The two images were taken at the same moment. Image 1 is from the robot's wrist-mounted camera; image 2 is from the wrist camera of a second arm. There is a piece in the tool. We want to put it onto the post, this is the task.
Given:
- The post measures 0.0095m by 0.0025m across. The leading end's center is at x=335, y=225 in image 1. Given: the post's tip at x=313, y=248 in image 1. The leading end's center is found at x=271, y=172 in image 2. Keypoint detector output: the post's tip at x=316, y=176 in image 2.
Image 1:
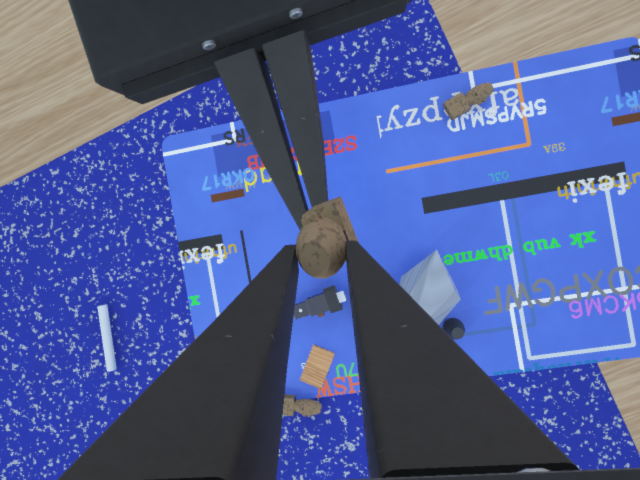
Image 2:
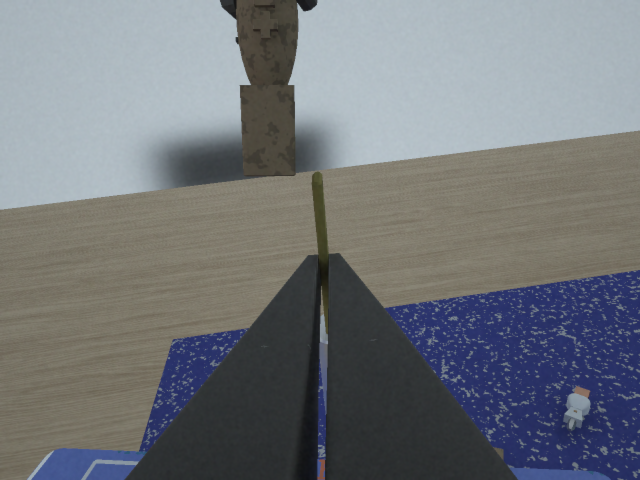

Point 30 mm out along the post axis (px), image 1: x=297, y=248
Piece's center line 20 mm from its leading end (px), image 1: x=328, y=237
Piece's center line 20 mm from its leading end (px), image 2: x=269, y=81
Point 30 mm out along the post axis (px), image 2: x=304, y=42
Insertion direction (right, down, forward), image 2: [0.09, 0.89, 0.44]
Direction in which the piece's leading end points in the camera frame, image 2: [0.00, 0.97, 0.23]
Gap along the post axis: 3.5 mm
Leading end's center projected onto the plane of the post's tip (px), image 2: x=273, y=187
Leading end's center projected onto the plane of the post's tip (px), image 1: x=336, y=226
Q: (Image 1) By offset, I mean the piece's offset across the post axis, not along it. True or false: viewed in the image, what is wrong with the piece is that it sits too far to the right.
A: True
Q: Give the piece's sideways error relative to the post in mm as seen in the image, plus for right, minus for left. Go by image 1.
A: +8.3 mm
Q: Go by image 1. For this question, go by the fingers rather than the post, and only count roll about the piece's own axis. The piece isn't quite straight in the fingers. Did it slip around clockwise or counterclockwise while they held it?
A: It slipped around counterclockwise, 17 degrees.
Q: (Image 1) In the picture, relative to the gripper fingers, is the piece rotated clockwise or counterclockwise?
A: It's rotated counterclockwise.
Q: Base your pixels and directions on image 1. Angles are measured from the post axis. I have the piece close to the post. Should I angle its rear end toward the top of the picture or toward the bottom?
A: Top
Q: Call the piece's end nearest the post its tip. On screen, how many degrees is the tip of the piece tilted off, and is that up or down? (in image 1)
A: 13°, up
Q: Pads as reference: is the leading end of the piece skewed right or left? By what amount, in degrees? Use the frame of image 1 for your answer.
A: 7° right
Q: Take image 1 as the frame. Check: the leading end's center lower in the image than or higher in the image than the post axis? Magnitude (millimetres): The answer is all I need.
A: 7.9 mm higher
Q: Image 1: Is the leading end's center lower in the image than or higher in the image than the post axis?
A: Higher
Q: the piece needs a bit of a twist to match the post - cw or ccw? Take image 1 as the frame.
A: cw
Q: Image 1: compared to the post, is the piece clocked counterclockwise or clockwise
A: counterclockwise
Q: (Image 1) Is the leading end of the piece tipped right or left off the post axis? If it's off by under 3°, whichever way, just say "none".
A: none
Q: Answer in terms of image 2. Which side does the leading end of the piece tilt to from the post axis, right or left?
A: Left
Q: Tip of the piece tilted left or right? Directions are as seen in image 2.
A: Left
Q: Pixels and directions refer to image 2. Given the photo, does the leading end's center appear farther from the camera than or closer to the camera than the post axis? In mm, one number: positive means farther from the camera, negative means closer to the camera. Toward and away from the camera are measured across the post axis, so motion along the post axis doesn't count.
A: -4.4
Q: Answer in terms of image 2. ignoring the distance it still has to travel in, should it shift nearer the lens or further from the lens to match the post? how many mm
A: further from the lens, 4.4 mm
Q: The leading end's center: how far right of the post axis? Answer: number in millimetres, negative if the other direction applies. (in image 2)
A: -10.5
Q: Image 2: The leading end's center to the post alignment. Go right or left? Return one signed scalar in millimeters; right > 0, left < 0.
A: 10.5
